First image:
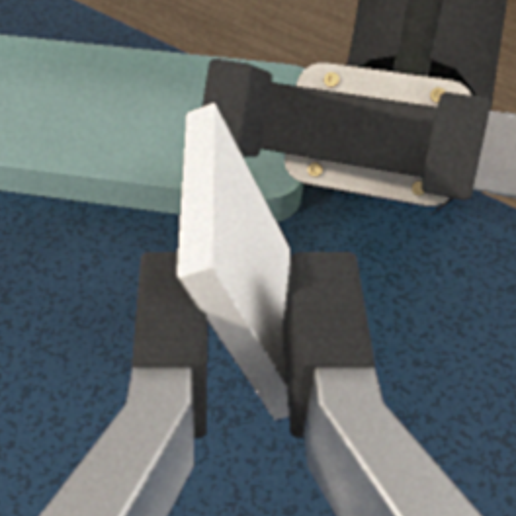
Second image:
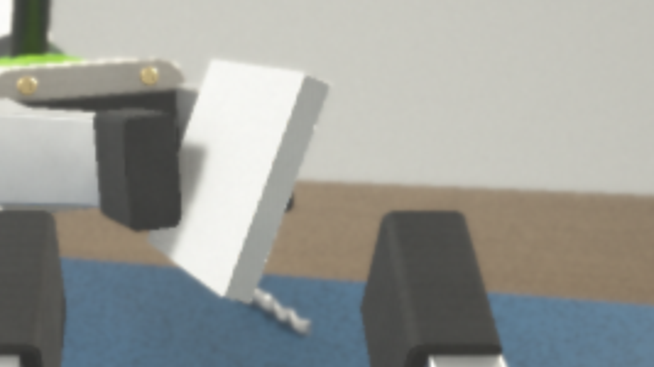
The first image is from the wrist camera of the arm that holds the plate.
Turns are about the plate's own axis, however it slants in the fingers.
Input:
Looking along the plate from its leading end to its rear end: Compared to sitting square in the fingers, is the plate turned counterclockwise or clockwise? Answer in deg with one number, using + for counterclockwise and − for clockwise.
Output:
-24
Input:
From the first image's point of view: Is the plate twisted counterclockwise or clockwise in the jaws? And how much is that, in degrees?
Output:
counterclockwise, 24 degrees
